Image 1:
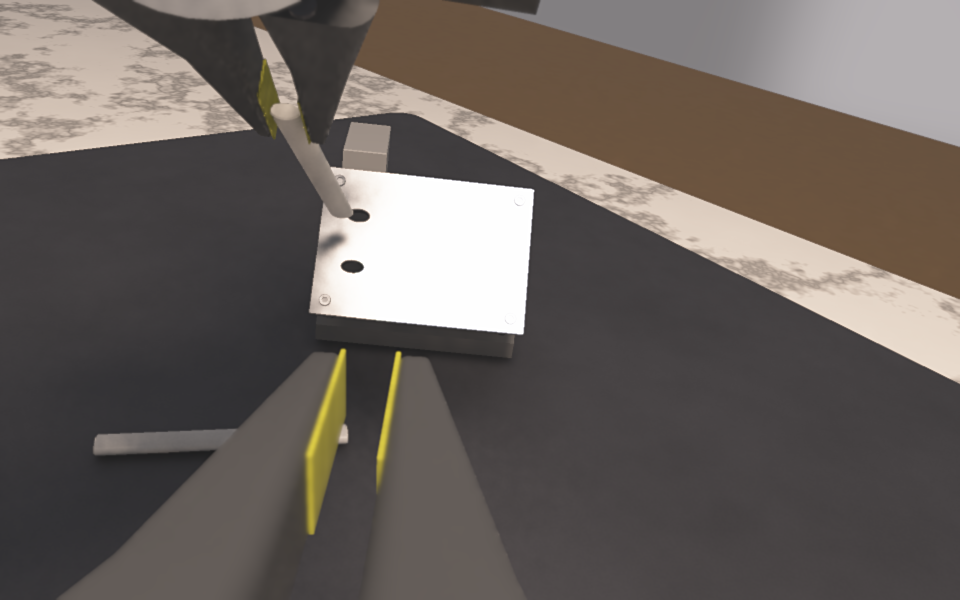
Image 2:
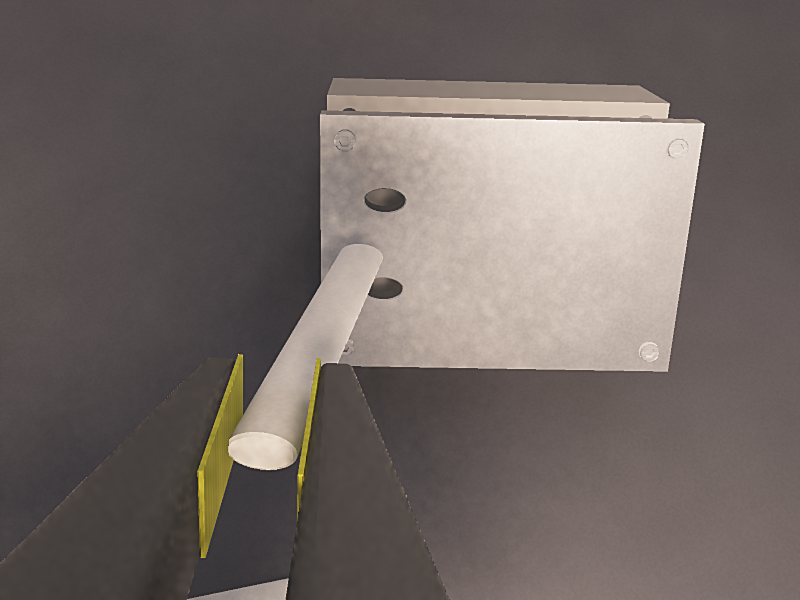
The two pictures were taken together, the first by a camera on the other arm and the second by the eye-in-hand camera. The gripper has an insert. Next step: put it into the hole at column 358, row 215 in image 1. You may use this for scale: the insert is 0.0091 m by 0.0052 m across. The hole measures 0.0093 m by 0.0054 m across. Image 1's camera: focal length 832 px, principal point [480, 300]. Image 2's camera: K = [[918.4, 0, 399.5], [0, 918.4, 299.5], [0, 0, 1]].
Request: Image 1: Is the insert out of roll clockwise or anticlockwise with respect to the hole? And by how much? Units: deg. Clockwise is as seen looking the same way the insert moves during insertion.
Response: 2° clockwise

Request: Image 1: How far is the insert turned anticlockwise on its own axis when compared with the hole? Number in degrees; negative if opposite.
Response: -2

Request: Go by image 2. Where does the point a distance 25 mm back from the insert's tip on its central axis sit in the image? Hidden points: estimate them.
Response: [341, 294]

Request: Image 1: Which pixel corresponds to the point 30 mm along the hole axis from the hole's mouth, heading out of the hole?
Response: [354, 191]

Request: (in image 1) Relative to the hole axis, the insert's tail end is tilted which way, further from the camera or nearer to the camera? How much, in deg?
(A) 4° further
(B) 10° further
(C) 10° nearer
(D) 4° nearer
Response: A

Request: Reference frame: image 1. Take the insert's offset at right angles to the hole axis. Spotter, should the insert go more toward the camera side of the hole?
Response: No

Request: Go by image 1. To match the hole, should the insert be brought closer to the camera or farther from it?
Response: Farther

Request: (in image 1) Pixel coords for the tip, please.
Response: [341, 212]

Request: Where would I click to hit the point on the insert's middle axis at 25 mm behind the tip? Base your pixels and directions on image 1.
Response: [328, 187]

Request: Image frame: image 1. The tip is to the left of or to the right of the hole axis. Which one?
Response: left

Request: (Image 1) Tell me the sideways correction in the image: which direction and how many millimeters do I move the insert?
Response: Right, 6 mm

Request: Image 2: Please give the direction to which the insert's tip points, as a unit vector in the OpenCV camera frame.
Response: [0.11, -0.33, 0.94]

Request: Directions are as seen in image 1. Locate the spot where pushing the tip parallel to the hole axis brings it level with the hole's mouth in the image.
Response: [345, 228]

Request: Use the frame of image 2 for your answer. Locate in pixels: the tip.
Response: [361, 255]

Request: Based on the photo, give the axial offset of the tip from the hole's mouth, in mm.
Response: 21

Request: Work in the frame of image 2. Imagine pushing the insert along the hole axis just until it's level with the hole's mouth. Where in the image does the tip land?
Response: [363, 225]

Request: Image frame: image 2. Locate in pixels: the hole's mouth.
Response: [384, 200]

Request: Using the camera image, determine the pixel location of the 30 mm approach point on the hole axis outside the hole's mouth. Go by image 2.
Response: [385, 241]

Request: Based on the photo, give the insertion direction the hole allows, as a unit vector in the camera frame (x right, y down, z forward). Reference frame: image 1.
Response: [-0.09, 0.20, 0.98]

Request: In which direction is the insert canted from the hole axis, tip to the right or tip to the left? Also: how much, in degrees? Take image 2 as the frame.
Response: 7° right

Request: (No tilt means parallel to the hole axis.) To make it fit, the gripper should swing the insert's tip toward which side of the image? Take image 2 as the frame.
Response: Left
